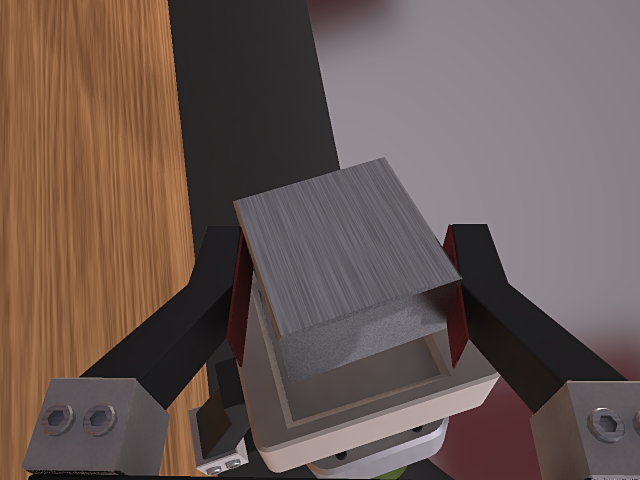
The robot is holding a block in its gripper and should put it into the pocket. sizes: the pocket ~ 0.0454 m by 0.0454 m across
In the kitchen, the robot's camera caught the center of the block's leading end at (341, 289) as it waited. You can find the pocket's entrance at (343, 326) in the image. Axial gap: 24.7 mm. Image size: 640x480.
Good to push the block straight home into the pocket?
No. Roll the block 3° clockwise, as seen from its rear end. Then slide it straight in.
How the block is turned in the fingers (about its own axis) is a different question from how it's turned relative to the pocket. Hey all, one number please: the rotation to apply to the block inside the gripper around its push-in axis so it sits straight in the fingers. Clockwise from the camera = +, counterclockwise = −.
21°
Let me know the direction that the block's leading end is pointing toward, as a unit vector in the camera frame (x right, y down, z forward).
[0.06, 0.61, 0.79]
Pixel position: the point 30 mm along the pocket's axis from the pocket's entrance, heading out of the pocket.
(342, 275)
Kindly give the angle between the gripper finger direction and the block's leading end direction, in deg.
93
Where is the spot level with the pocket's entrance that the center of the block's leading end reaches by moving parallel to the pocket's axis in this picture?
(342, 329)
